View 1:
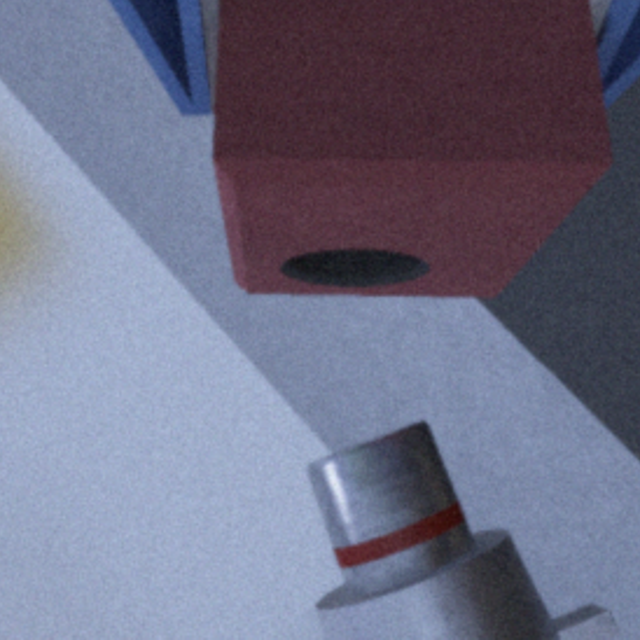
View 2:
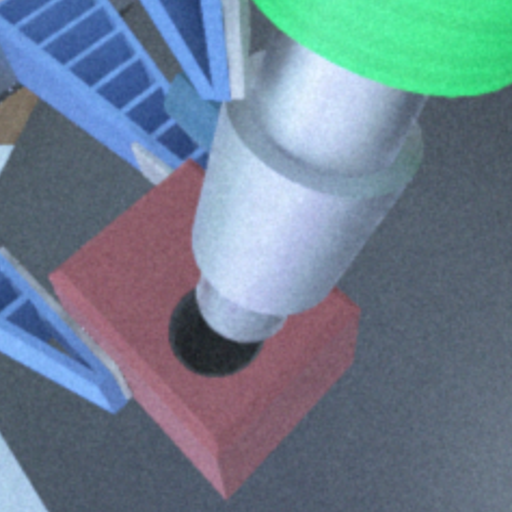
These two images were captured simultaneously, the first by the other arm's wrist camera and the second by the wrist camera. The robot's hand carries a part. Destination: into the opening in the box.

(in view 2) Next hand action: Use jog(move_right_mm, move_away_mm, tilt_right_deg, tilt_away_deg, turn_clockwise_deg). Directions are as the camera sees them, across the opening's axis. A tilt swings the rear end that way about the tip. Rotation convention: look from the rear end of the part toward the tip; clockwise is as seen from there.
jog(-3.8, 3.4, -19, -9, 0)
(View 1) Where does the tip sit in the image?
[365, 442]
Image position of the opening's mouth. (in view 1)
[354, 269]
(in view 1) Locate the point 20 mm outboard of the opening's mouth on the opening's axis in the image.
[358, 488]
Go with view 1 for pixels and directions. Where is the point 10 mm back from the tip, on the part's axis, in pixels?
[405, 550]
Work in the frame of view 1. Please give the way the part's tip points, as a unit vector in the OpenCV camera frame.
[-0.34, -0.88, 0.34]
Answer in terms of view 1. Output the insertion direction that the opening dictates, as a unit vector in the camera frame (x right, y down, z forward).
[0.02, -0.90, 0.43]
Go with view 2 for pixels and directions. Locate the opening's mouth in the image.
[217, 327]
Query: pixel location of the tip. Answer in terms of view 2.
[241, 301]
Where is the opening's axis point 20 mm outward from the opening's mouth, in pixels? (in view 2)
[207, 268]
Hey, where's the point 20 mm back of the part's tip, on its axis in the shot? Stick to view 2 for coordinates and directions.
[285, 205]
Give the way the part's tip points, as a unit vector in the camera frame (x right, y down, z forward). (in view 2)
[-0.29, 0.75, 0.60]
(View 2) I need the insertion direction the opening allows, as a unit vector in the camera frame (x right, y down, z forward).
[0.01, 0.63, 0.77]
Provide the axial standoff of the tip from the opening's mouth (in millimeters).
15.6
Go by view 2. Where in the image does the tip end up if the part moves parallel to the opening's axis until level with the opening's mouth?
[246, 345]
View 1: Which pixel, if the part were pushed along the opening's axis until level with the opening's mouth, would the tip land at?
[361, 281]
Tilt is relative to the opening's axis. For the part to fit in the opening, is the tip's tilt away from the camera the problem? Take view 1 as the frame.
No
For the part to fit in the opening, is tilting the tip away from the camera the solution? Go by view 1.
Yes
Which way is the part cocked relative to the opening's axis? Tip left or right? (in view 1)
Left
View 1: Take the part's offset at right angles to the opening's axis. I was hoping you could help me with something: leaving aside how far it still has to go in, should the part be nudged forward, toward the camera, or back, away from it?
forward
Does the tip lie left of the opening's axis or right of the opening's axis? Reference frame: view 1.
Right
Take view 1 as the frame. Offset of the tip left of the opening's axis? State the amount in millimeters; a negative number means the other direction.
-0.7
